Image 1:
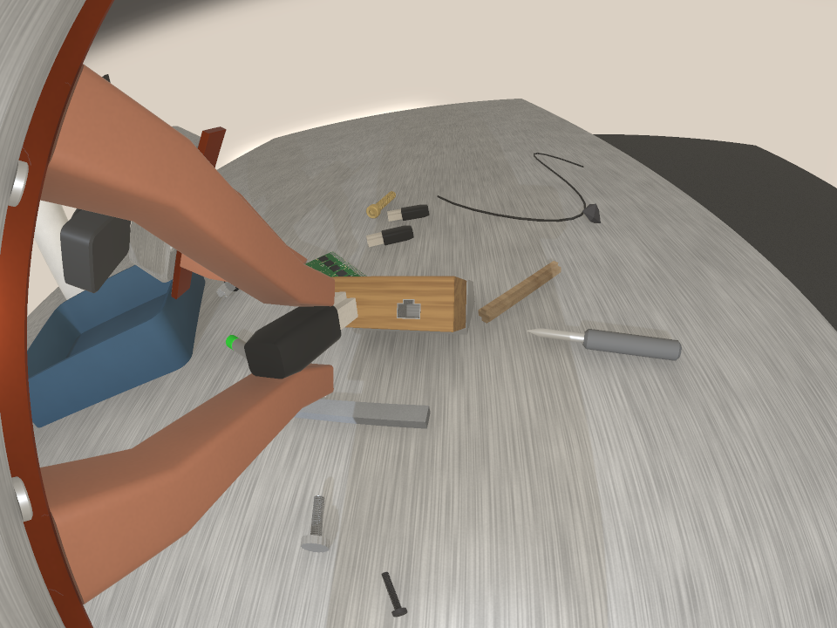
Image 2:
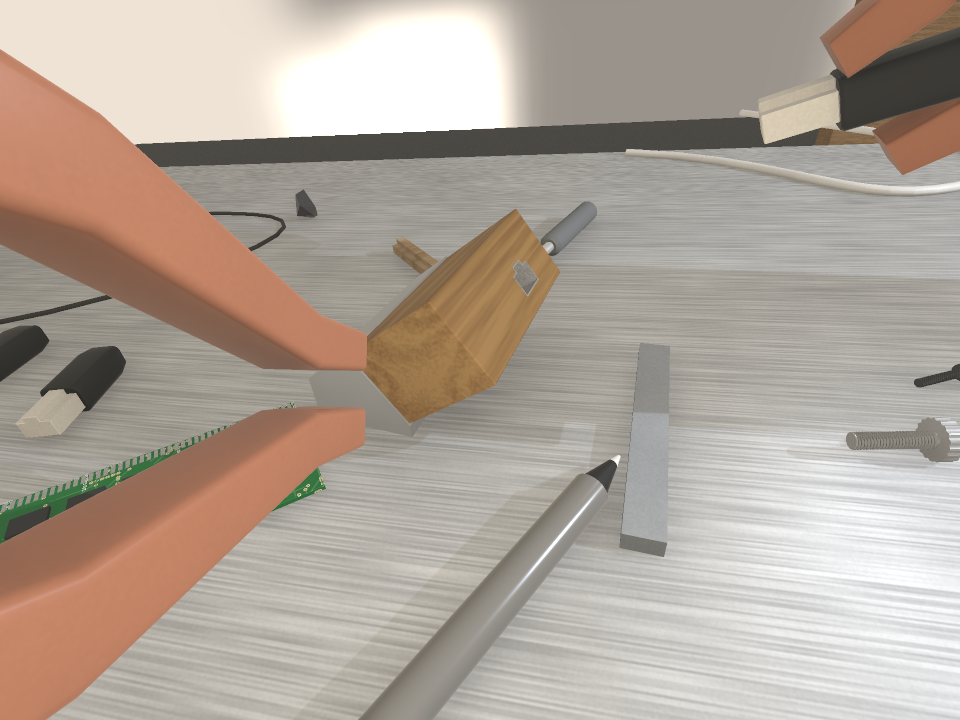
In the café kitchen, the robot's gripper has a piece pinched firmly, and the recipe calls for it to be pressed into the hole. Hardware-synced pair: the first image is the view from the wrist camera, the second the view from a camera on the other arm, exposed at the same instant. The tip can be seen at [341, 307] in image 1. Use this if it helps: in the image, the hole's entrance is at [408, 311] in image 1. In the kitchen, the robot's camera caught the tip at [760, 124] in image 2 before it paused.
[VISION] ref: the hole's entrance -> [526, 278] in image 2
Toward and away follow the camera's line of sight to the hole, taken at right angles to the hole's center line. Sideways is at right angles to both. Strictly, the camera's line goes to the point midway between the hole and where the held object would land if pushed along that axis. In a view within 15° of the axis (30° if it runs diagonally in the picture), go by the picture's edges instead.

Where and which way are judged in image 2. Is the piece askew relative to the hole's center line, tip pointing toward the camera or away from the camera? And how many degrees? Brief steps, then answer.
If it were straight, the piece would be seen about 88° from end-on
It's seen about 92° from end-on
Its tail end leans 92 - 88 = 4° away from the camera, so its tip points toward the camera
Answer: Toward, 4 deg
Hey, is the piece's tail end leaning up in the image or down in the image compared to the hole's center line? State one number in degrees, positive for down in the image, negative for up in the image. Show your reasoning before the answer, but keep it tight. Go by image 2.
Tip at [760, 124]
30 mm back along its center line: [920, 74]
If it were straight, that would be at [912, 32]
The difference has a component of 40.7 px down in the image
At about 4.78 px/mm, that's 40.7 / 4.78 = 8.5 mm
Its tail end leans asin(8.5 / 30) = 16° that way, so its tip points up in the image
Answer: 16
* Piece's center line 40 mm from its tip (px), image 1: [272, 354]
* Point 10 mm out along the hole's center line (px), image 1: [402, 311]
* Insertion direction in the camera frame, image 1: [0.29, -0.02, 0.96]
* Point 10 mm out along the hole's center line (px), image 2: [549, 264]
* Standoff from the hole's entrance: 76.3 mm
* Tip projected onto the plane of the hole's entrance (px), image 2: [522, 270]
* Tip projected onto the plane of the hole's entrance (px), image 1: [411, 306]
